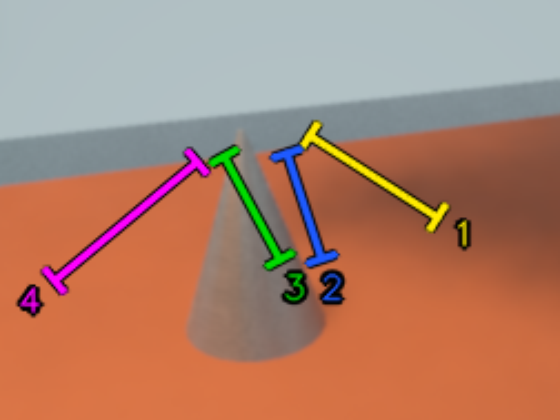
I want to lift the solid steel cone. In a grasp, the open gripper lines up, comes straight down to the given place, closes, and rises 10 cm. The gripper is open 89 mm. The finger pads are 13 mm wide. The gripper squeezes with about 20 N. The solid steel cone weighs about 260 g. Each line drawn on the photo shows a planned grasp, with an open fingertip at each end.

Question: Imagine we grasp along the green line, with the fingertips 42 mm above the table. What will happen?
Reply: It's held firmly, and lifts cleanly.
